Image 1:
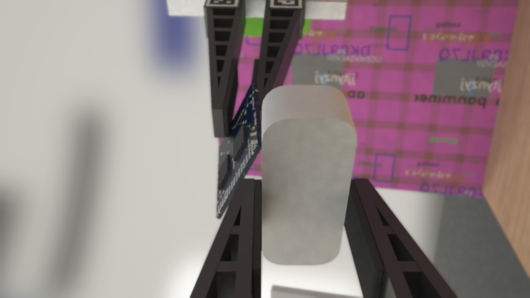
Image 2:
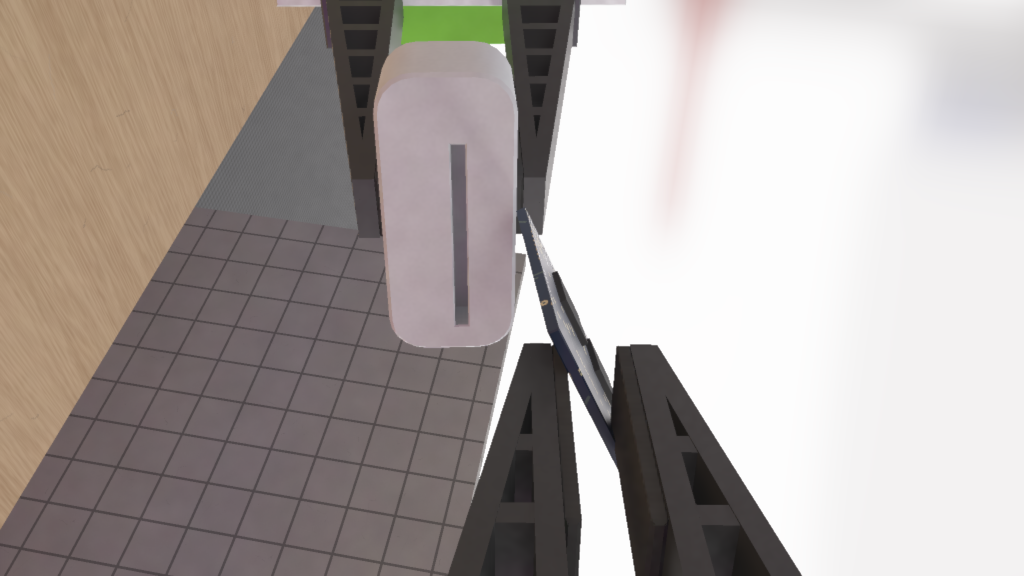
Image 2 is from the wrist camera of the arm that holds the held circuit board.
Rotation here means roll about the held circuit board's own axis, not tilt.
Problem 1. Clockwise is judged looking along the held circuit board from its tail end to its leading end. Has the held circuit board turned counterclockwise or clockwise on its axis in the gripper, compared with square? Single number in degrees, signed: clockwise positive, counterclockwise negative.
-24

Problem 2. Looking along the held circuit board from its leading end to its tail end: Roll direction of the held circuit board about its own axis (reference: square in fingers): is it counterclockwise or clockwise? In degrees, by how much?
Clockwise, 24°

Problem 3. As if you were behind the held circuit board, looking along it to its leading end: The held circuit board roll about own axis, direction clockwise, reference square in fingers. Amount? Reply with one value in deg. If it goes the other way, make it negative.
-24
